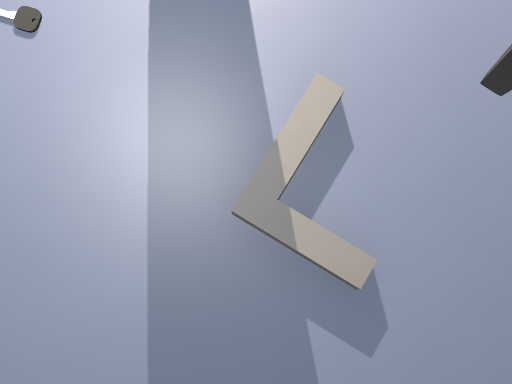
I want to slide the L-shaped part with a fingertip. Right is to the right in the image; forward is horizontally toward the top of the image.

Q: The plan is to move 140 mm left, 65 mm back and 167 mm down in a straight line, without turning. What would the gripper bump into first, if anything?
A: The L-shaped part
